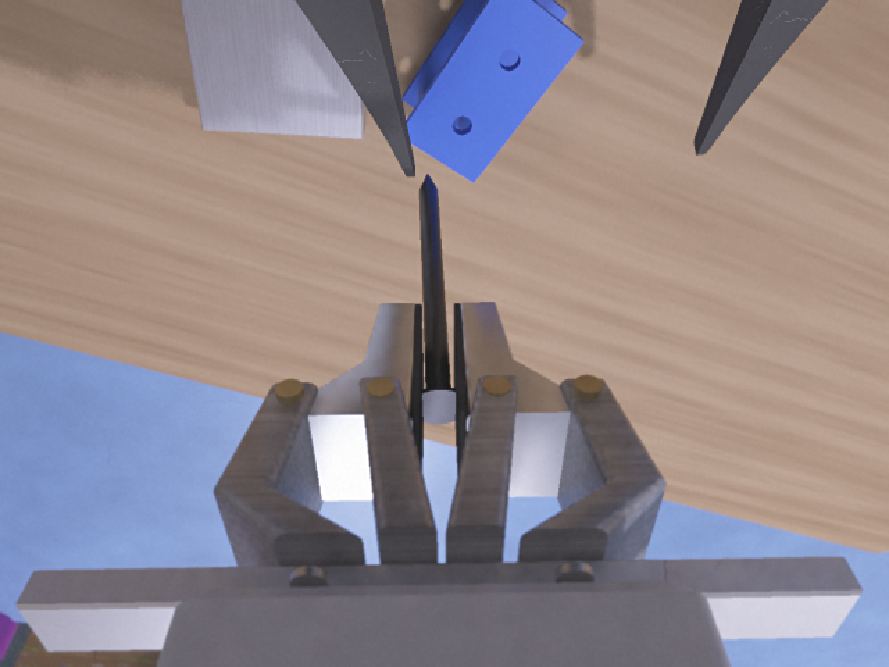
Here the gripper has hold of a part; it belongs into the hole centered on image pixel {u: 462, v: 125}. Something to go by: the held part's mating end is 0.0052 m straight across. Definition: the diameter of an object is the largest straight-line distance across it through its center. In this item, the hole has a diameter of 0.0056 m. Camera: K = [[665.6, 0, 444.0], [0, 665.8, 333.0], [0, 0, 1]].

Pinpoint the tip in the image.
[427, 175]
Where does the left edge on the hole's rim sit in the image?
[452, 126]
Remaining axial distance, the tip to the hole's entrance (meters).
0.013 m
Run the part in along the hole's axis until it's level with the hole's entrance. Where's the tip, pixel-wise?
[427, 154]
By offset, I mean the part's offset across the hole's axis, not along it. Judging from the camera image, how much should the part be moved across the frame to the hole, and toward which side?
10 mm toward the right
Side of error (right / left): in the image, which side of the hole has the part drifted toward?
Left
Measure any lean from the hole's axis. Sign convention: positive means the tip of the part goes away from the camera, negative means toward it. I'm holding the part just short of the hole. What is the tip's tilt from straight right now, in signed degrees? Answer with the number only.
-8
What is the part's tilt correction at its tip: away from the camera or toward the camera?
The tip needs 8° away from the camera.
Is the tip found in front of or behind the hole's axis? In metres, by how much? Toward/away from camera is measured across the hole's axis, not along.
0.008 m behind
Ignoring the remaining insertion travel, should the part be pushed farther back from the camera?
No.
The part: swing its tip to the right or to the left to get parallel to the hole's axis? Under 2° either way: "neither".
neither
